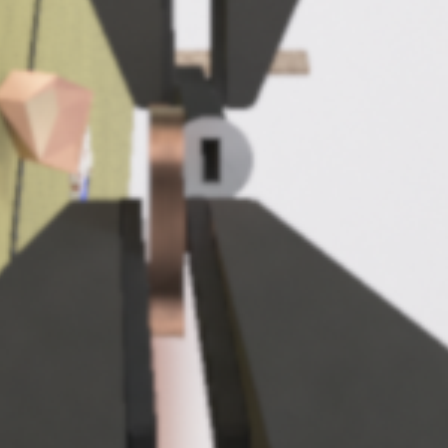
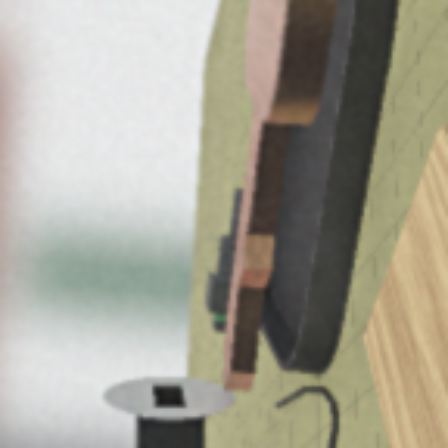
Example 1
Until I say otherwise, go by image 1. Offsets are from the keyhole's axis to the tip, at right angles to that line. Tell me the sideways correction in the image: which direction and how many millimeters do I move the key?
Right, 7 mm

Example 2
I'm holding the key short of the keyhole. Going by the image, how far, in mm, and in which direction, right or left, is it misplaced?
7 mm, left

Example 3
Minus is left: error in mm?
-7 mm

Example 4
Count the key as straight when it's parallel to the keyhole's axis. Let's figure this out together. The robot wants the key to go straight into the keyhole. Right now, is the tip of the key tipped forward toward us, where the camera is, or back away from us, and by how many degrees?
Back away from us, 14 degrees.

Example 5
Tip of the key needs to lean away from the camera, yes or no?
No
